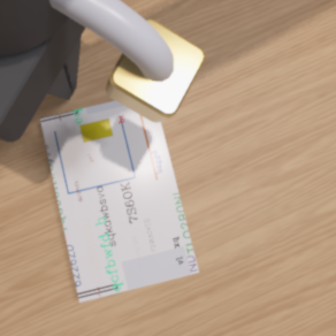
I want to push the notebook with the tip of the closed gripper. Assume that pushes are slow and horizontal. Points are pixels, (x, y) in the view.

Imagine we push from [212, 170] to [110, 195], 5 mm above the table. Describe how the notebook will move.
It slides along with almost no turn.
